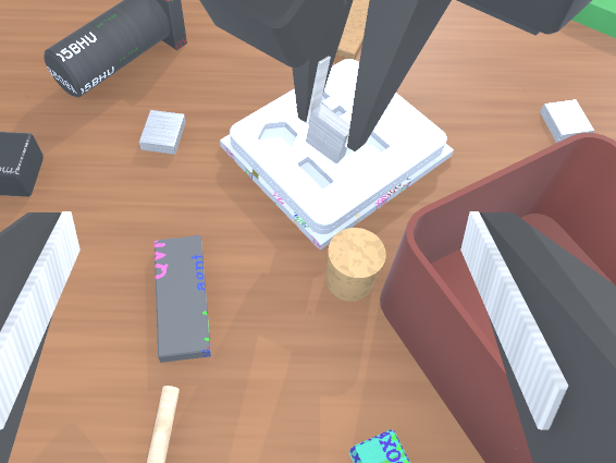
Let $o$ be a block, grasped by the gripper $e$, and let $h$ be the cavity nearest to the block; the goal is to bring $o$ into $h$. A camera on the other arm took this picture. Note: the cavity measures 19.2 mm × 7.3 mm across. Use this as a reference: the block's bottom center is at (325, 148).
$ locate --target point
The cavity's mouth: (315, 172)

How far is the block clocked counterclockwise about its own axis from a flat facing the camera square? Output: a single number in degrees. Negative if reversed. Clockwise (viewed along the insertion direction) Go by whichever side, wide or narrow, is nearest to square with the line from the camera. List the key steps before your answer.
Across its bottom, its midline runs from (309, 136) to (340, 160)
Square to the camera, that would run from (305, 143) to (344, 153)
So it's rolled about 25° clockwise
Answer: -25

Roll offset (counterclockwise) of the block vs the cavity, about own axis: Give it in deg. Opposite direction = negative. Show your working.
Across its bottom, its midline runs from (309, 136) to (340, 160)
Matched to the cavity, that would run from (312, 134) to (338, 162)
So it's rolled about 11° counterclockwise
Answer: 11

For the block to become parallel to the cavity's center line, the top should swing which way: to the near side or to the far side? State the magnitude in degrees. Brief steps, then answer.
If it were straight, the block would be seen about 39° from end-on
It's seen about 34° from end-on
Its top leans 39 - 34 = 5° to the near side, so its bottom points to the far side
Answer: 5° to the far side

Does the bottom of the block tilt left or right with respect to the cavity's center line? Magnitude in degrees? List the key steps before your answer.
Bottom at (325, 148)
20 mm back along its center line: (332, 122)
If it were straight, that would be at (329, 118)
The difference has a component of 3.6 px right
At about 2.33 px/mm, that's 3.6 / 2.33 = 1.5 mm
Its top leans asin(1.5 / 20) = 4° that way, so its bottom points left
Answer: 4° left

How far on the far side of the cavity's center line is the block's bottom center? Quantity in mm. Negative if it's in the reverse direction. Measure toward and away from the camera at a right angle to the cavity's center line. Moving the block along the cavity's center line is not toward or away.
3.4

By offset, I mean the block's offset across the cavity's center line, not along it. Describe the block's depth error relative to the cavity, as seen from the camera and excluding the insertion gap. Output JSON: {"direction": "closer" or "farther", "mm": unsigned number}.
{"direction": "farther", "mm": 3.4}

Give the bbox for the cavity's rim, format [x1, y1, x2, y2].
[296, 156, 334, 189]

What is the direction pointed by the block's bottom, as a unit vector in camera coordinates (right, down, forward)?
[-0.07, 0.42, 0.90]

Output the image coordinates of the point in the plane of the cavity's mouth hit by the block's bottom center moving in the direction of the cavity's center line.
(322, 167)

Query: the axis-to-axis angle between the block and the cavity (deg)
7
